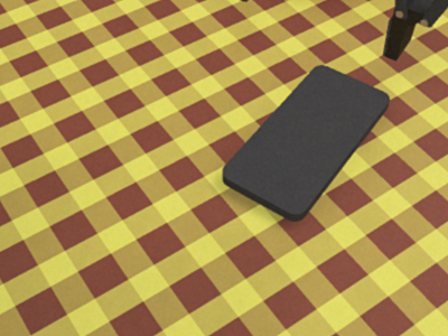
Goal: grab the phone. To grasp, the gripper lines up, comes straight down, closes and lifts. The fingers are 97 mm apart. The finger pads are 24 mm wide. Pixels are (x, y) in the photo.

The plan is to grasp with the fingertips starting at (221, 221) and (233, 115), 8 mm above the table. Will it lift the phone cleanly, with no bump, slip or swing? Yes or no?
No
